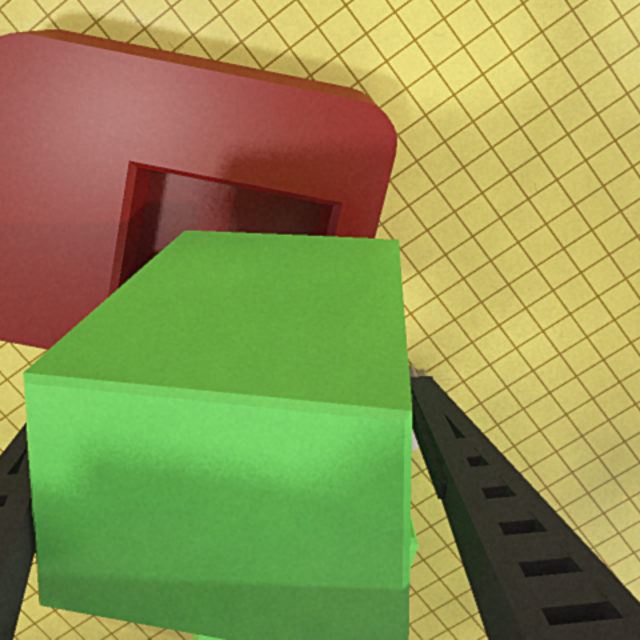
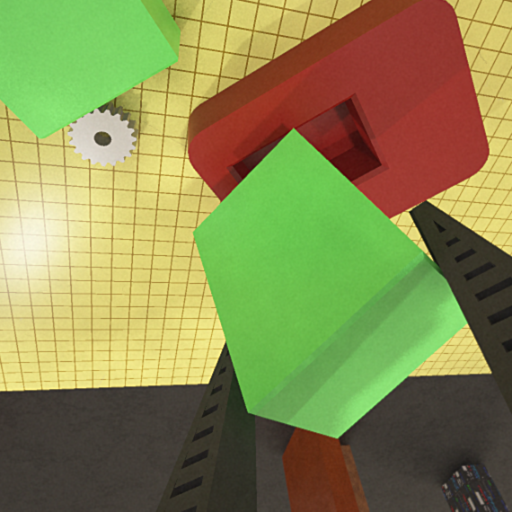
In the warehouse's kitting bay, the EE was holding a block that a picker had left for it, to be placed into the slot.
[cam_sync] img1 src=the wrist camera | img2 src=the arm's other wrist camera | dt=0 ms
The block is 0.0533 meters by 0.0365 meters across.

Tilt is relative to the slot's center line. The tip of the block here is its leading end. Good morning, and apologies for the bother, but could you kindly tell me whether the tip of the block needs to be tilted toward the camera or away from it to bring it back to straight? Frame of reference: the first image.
Toward

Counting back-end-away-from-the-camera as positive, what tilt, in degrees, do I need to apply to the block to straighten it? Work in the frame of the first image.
3 degrees

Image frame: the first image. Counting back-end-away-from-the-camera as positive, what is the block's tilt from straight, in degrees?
-3 degrees

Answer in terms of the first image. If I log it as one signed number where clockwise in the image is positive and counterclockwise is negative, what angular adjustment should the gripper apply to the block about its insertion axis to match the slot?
13°

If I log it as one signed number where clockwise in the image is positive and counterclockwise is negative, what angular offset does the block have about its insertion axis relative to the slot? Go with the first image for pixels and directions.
-13°

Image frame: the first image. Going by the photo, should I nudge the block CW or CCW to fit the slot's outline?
Nudge it 13° CW.

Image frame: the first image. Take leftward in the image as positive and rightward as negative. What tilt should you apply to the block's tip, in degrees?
10°

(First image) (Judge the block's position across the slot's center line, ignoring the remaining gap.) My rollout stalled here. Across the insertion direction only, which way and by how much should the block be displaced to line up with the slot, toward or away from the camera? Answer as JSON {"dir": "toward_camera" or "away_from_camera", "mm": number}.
{"dir": "toward_camera", "mm": 5.6}

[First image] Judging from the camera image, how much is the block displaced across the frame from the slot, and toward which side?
19.0 mm toward the right

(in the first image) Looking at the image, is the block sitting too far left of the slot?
No
